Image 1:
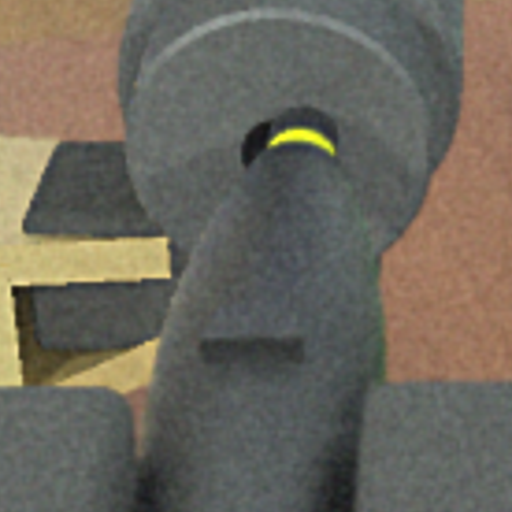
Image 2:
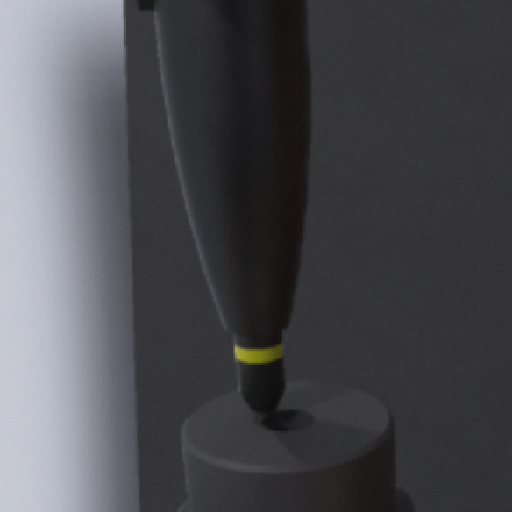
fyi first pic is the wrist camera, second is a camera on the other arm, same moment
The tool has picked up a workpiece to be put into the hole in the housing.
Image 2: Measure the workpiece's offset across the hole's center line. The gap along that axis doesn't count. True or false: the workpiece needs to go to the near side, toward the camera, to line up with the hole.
True
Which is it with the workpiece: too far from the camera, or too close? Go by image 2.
Too far from the camera, 1.8 mm.
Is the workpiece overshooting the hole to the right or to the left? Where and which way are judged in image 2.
left
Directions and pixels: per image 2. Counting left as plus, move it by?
-1.9 mm
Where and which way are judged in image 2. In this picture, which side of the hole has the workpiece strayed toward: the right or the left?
It has strayed toward the left.
